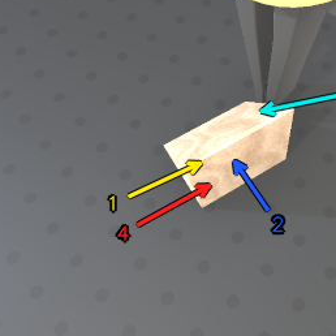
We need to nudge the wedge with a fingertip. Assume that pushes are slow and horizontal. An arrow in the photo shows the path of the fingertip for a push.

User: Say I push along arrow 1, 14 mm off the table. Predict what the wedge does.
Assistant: It slides along with almost no turn.
